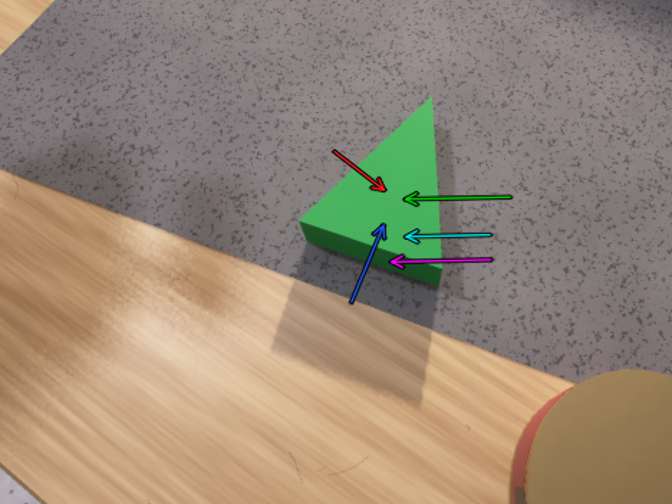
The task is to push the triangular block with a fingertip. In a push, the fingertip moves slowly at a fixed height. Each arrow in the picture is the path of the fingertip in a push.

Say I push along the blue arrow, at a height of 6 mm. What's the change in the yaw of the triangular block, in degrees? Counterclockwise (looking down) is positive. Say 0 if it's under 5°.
0

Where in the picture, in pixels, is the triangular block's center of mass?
[392, 201]

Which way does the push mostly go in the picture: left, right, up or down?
up

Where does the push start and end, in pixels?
From [351, 302] to [383, 225]
